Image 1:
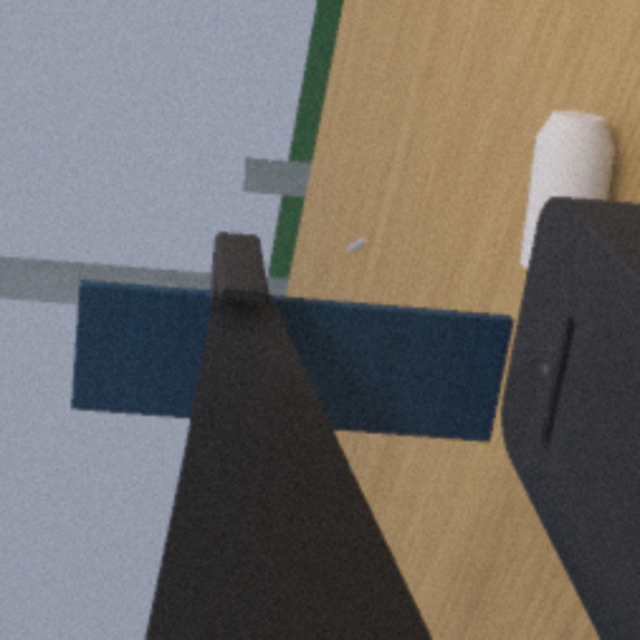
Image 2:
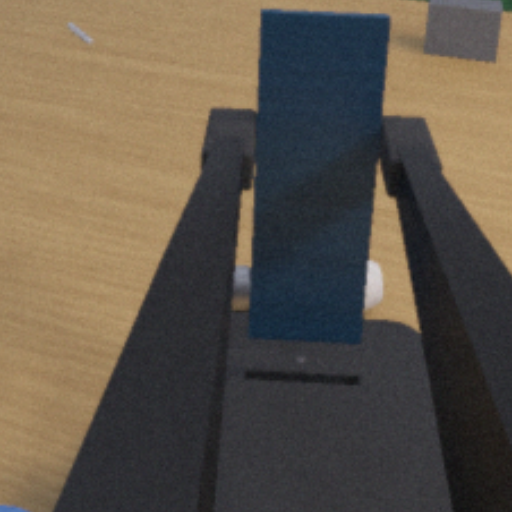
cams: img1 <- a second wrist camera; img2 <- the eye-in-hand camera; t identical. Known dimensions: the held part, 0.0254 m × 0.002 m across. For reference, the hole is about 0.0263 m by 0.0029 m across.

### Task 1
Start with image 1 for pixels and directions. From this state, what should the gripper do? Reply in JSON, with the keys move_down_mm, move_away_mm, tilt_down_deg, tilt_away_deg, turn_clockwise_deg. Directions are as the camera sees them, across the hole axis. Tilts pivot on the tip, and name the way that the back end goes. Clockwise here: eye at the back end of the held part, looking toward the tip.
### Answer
{"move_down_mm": 0.0, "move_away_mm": 0.1, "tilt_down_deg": 0, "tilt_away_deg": 0, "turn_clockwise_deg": 0}
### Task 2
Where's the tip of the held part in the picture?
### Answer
[500, 379]
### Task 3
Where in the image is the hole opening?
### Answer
[557, 384]
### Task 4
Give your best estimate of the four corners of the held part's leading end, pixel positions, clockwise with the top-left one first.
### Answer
[511, 314], [514, 320], [490, 442], [487, 435]
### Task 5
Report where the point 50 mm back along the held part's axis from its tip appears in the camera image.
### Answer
[229, 357]
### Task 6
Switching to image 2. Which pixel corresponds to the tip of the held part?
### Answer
[304, 339]
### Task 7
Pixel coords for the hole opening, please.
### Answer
[301, 375]
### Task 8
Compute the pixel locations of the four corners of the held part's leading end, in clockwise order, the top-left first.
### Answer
[248, 332], [360, 339], [360, 345], [248, 339]
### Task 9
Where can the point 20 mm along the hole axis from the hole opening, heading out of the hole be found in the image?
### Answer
[305, 304]
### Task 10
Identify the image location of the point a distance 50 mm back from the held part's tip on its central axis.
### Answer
[317, 141]
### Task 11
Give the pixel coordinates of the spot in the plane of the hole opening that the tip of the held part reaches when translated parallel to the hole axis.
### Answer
[302, 376]
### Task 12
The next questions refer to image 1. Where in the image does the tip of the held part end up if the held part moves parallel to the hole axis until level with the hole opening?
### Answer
[557, 383]
